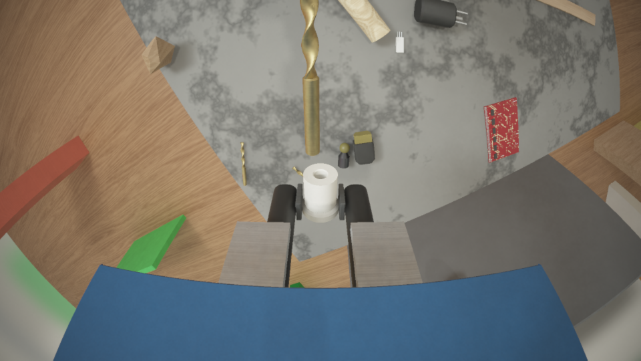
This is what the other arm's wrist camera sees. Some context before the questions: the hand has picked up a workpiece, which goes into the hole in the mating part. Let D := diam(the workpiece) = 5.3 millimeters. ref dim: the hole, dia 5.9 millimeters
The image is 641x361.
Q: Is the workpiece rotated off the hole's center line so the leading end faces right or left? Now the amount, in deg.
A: Right, 0.3 deg
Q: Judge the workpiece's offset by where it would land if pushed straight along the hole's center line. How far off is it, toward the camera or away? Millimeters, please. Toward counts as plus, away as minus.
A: +10.8 mm
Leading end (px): (312,152)
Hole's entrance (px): (320,174)
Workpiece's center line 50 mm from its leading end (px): (309,11)
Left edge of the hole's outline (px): (313,174)
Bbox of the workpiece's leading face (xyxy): [307, 149, 318, 156]
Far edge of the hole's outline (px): (320,169)
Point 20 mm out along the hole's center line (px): (320,135)
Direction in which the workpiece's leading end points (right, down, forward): [0.00, 0.74, 0.67]
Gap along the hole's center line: 19.4 mm
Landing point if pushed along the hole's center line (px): (313,190)
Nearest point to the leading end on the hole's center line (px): (320,136)
